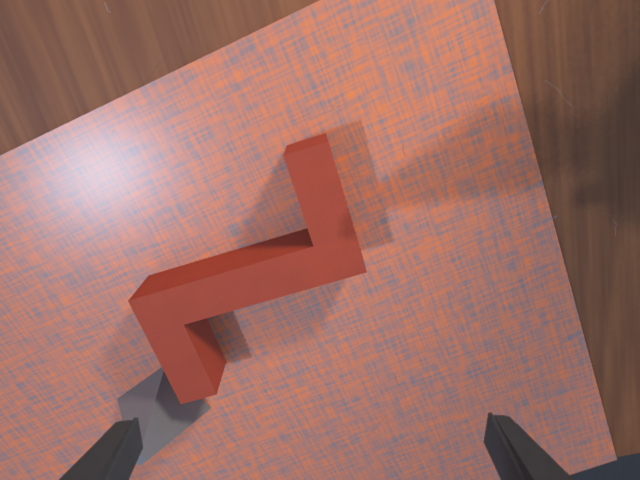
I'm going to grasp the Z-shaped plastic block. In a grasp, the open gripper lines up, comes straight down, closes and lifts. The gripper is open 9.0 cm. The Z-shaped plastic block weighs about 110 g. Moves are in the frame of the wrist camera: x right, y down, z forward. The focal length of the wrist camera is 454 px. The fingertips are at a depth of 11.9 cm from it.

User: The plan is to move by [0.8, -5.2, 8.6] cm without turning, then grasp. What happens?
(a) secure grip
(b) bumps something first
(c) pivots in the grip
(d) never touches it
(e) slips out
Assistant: d
